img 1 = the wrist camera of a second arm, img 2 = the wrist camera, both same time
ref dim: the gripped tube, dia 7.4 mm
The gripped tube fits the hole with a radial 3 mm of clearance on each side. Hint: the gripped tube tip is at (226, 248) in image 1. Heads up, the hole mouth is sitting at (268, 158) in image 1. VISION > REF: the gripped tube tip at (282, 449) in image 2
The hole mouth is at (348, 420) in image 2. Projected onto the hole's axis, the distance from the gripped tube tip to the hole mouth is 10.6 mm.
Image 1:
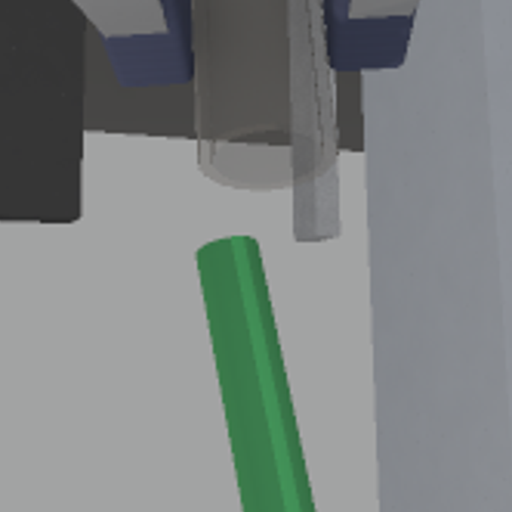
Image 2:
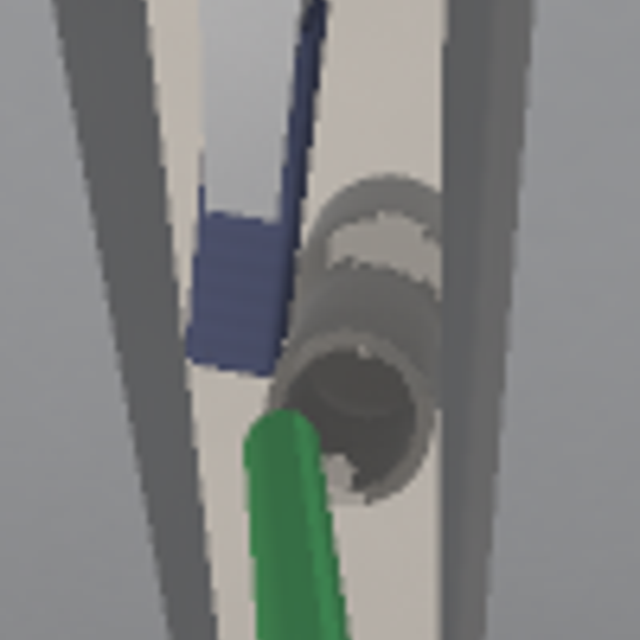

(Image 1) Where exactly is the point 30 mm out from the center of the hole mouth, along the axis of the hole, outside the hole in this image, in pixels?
(287, 412)
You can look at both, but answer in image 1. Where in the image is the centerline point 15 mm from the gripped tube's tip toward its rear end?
(252, 377)
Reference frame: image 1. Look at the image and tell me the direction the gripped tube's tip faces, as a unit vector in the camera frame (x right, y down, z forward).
[-0.21, -0.86, 0.46]
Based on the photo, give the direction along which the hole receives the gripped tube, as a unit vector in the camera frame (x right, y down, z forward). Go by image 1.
[-0.07, -0.85, 0.52]
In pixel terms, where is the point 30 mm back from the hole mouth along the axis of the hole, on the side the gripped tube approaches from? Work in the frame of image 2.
(326, 503)
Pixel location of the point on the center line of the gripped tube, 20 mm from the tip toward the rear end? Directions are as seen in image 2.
(290, 525)
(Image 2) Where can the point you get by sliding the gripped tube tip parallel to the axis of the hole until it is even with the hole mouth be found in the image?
(291, 422)
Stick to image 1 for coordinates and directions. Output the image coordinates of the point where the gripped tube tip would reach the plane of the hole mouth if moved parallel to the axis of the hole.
(222, 166)
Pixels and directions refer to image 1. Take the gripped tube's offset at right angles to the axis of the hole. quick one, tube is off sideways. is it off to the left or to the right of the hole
to the left
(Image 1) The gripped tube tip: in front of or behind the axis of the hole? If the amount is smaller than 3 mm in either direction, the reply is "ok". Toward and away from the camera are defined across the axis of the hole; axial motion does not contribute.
ok
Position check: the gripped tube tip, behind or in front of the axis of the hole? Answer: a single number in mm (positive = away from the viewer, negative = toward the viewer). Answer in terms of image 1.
+1.3
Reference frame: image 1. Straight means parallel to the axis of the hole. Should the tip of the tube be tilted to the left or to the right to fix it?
The tip should be tilted to the right.
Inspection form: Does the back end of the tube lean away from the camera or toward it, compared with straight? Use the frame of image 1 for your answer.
The back end leans 3° away from the camera.
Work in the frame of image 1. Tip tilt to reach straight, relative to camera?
3° away from the camera.
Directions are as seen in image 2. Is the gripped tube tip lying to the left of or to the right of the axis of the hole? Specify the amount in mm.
Left, 5.7 mm
